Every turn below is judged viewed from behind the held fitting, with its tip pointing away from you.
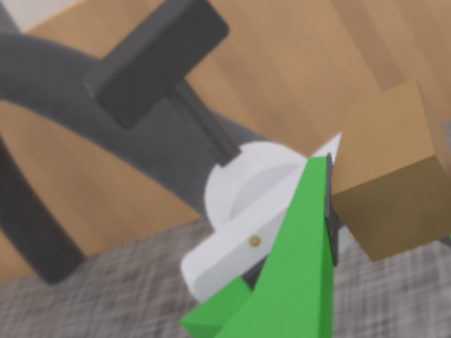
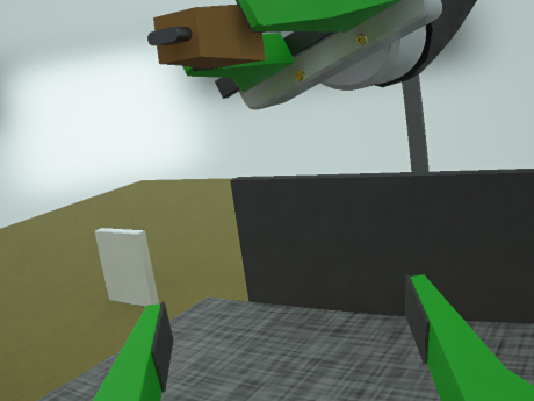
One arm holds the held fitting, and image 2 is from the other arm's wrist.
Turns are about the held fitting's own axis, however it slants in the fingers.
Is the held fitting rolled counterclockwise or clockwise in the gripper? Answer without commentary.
Counterclockwise
